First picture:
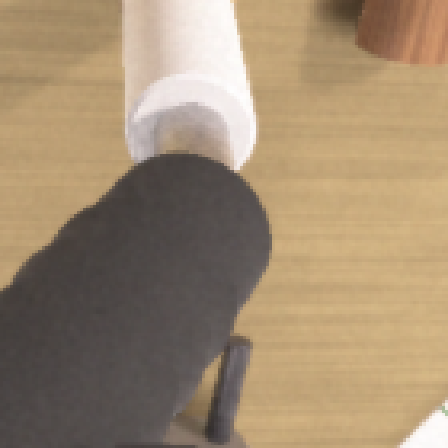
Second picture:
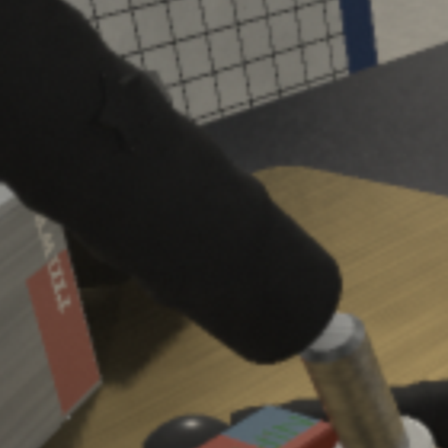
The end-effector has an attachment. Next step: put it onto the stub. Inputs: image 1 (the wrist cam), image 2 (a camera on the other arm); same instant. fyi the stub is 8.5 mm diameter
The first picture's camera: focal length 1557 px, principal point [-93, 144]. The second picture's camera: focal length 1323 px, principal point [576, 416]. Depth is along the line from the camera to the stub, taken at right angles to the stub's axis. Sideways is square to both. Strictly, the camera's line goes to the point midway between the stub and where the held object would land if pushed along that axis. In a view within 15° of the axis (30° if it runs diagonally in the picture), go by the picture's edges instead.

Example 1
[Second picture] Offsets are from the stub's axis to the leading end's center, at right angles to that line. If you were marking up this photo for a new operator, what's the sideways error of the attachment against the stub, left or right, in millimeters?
Left, 3 mm
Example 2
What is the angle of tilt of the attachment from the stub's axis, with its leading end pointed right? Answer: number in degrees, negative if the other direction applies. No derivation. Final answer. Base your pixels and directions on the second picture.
19
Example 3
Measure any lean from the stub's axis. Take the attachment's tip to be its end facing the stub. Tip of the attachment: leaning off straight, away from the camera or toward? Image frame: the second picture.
Away
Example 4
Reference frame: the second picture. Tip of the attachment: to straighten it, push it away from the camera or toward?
Toward
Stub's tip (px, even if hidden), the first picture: [201, 234]
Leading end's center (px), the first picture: [187, 232]
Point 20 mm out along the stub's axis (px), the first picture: [214, 347]
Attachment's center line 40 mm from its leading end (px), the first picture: [28, 426]
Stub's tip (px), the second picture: [328, 331]
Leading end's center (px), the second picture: [284, 304]
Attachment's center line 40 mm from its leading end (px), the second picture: [34, 96]
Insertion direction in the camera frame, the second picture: [0.16, 0.66, 0.74]
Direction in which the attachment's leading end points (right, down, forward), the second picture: [0.39, 0.40, 0.83]
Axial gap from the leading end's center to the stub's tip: 5 mm
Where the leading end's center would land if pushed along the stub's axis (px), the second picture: [299, 336]
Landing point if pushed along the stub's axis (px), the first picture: [184, 205]
